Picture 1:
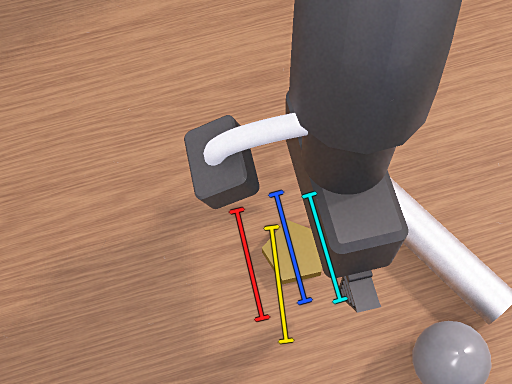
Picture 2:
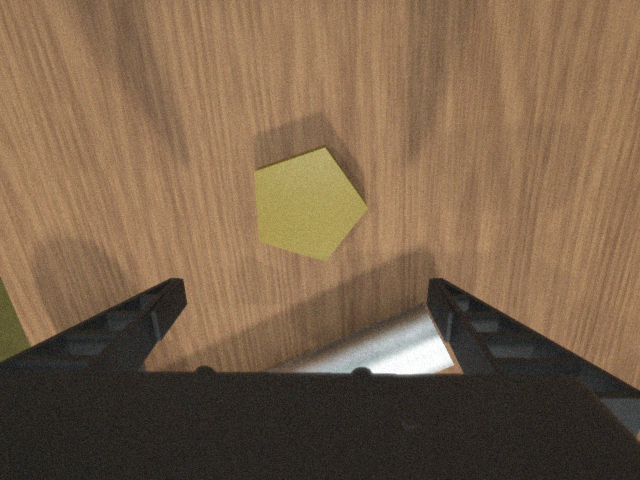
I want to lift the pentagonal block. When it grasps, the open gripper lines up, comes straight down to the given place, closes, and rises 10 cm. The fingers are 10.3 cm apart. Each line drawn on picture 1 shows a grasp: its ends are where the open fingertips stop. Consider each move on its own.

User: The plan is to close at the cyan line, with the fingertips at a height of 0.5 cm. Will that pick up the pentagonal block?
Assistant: No.

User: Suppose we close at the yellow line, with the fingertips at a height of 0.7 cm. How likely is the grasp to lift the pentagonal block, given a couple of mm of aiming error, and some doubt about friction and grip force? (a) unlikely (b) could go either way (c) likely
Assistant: a

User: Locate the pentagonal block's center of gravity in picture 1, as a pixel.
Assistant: [295, 252]
